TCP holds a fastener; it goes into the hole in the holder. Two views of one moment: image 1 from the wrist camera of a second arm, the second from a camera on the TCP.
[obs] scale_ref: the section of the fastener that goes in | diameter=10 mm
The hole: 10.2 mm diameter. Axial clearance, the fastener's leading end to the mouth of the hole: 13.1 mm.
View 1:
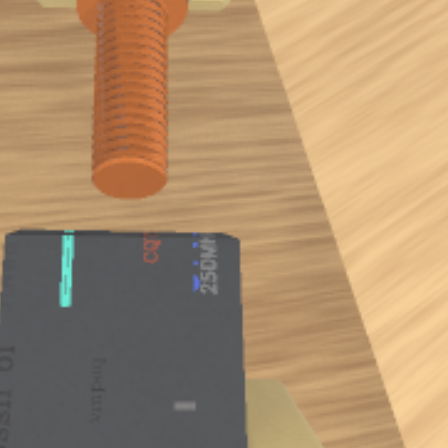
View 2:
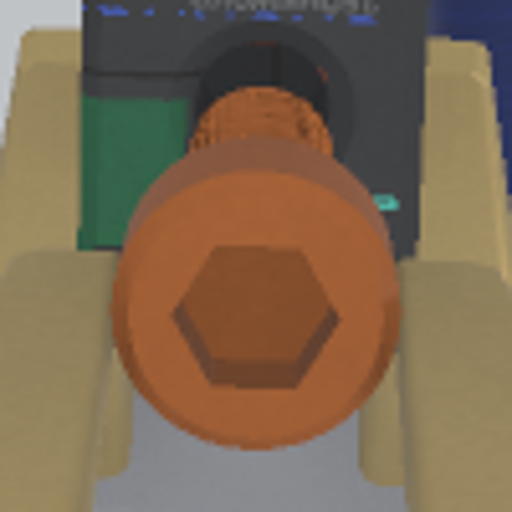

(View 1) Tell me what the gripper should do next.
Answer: It's lined up and straight, so guide it straight in.
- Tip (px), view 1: (129, 181)
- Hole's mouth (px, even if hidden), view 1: (127, 273)
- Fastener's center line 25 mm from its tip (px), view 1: (131, 26)
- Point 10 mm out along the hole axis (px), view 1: (129, 202)
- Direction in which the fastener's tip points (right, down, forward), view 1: [-0.01, 0.88, -0.47]
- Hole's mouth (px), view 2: (262, 112)
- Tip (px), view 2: (260, 153)
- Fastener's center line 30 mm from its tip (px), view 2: (257, 278)
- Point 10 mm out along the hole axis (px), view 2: (261, 143)
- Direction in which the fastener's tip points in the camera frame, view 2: [0.00, -0.18, 0.98]
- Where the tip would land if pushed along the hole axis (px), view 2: (262, 112)
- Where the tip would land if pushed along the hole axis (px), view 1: (127, 273)
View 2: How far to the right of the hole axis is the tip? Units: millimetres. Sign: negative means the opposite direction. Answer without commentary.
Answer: 0.0
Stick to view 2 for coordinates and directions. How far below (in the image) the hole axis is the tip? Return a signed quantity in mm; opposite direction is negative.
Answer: 0.0
